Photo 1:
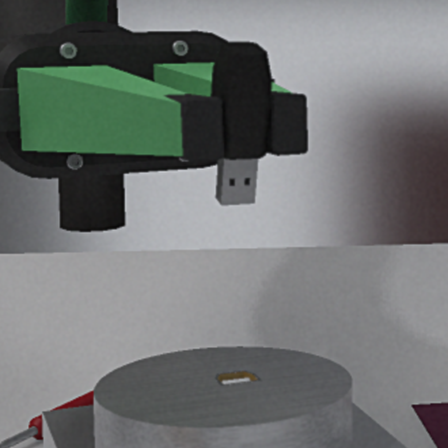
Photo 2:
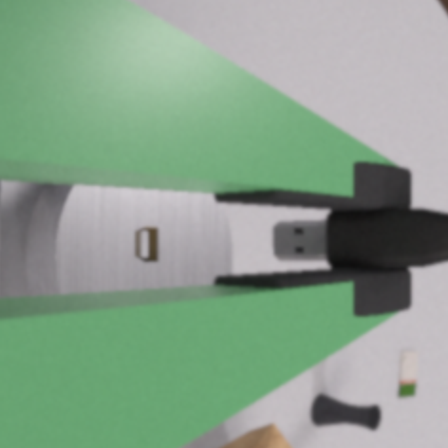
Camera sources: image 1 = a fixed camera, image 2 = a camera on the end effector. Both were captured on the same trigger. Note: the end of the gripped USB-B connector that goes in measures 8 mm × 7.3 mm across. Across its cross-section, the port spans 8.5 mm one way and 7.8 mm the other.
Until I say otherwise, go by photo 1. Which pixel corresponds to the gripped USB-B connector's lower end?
(233, 199)

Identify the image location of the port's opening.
(236, 377)

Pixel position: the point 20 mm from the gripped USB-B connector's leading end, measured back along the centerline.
(239, 116)

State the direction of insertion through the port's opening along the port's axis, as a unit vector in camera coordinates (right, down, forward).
[-0.01, 0.99, 0.14]

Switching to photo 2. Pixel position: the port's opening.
(146, 244)

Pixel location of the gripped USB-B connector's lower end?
(279, 241)

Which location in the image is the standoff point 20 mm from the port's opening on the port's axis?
(204, 242)

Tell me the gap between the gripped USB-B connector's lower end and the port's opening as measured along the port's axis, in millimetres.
42.1

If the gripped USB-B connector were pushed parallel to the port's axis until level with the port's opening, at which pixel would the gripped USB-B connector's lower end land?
(144, 244)

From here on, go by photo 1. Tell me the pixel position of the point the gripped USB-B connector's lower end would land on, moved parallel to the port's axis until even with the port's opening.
(235, 376)

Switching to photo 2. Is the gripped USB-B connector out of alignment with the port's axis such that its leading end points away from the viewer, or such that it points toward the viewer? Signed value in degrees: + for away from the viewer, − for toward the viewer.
-14.0

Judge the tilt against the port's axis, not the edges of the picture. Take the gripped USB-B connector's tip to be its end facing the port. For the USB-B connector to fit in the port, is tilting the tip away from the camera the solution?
Yes

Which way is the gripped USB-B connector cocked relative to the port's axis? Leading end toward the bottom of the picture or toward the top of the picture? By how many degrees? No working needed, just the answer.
0.2 deg down

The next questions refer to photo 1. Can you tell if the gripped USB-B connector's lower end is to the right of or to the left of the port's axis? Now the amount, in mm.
0.2 mm left
